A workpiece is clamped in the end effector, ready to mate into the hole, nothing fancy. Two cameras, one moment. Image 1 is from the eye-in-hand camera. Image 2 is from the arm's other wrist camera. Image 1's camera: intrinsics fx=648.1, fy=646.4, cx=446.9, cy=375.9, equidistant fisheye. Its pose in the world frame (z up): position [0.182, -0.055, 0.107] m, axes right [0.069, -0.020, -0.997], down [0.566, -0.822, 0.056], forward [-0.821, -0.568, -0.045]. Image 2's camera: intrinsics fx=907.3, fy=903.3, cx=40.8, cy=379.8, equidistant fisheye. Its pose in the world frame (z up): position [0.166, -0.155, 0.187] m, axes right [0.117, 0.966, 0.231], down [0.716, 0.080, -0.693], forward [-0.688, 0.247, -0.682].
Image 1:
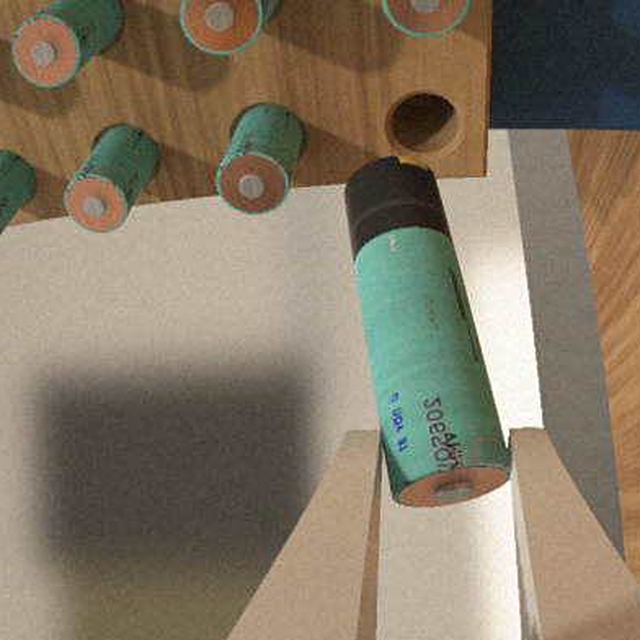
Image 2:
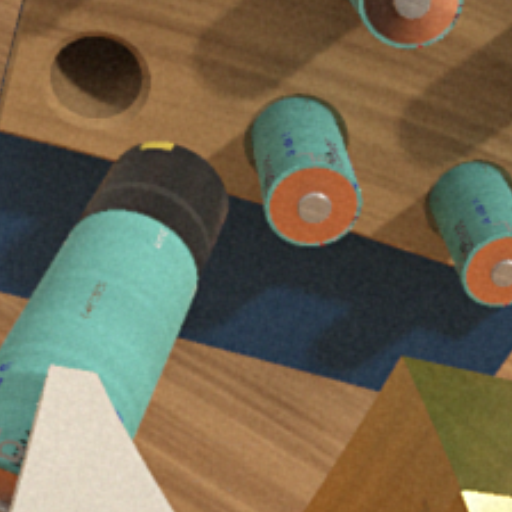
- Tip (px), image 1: (390, 189)
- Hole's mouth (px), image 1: (425, 126)
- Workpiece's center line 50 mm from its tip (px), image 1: (431, 385)
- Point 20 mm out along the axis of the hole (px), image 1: (428, 156)
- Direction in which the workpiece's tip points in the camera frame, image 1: [-0.20, -0.87, 0.45]
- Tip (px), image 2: (167, 194)
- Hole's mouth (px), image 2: (95, 81)
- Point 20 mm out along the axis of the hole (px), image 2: (90, 119)
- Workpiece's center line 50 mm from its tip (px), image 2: (62, 399)
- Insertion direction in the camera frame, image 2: [0.11, -0.68, 0.73]
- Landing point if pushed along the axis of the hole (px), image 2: (164, 59)
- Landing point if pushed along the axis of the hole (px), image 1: (390, 89)
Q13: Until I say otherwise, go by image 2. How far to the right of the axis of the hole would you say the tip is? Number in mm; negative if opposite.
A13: 15.4
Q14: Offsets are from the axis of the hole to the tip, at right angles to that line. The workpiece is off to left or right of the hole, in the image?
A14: Right
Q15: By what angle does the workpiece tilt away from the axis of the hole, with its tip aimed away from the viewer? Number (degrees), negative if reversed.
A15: -4.0
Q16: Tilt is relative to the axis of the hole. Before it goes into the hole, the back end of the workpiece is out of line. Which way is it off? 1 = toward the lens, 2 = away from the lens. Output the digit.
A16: 2
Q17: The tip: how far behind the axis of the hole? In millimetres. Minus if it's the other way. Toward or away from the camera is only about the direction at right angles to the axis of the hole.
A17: -6.9
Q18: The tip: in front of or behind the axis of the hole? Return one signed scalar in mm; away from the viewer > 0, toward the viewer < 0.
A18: -6.9
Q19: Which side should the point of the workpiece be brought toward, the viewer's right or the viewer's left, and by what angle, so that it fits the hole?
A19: The viewer's left, 15.7°
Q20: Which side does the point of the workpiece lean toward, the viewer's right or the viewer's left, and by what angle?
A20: The viewer's right, 15.7°
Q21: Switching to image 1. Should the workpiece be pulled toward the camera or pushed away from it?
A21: pushed
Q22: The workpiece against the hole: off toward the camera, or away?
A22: toward the camera
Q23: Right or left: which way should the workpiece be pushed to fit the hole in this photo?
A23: It should be pushed to the right.
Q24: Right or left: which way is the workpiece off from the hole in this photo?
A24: It's off to the left.
